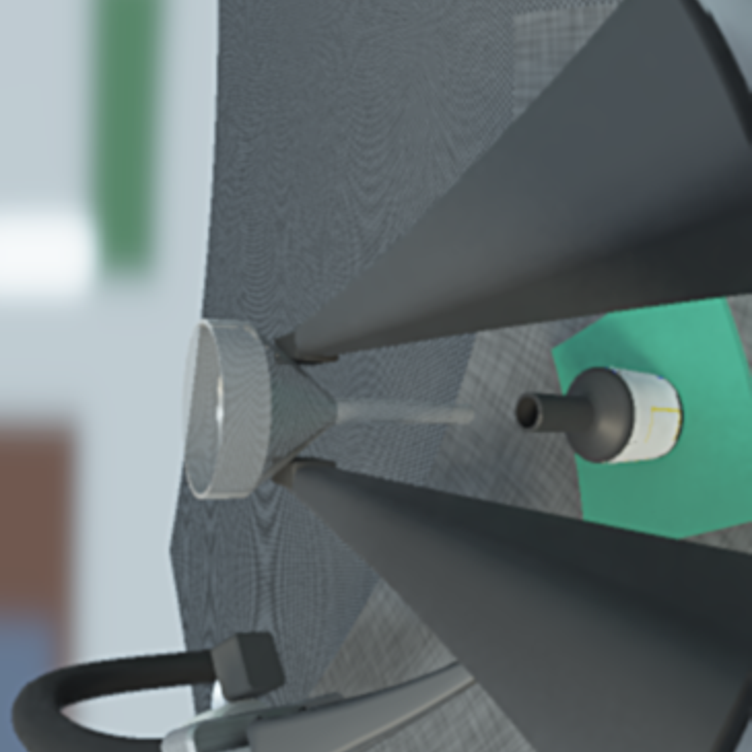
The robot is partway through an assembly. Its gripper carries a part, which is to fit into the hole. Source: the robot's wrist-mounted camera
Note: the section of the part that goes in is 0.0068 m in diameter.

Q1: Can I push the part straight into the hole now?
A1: Yes. It's lined up and straight, so guide it straight in.
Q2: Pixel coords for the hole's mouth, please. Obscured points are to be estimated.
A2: (527, 412)
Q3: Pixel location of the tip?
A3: (468, 413)
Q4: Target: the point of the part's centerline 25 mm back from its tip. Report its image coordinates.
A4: (404, 412)
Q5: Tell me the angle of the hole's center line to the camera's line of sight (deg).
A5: 39
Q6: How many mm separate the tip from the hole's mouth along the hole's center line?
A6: 28.1 mm
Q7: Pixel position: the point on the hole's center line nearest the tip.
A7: (470, 410)
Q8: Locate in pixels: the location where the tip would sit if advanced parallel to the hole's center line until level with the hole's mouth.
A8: (524, 414)
